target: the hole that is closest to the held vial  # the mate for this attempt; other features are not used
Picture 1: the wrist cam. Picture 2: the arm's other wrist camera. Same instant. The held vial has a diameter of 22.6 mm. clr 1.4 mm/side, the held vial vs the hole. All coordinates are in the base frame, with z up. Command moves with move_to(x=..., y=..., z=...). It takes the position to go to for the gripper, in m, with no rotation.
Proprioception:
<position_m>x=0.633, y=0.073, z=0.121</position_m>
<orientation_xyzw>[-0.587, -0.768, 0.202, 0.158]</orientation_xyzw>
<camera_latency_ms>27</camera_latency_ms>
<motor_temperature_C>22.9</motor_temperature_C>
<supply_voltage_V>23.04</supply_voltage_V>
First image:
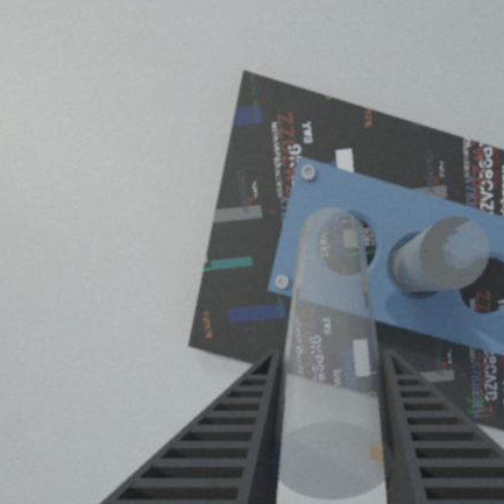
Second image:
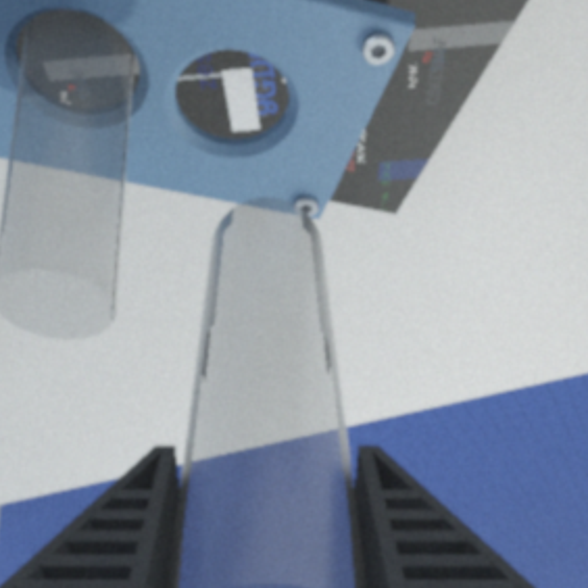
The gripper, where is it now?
x=0.633, y=0.073, z=0.121

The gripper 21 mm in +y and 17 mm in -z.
move_to(x=0.633, y=0.094, z=0.104)
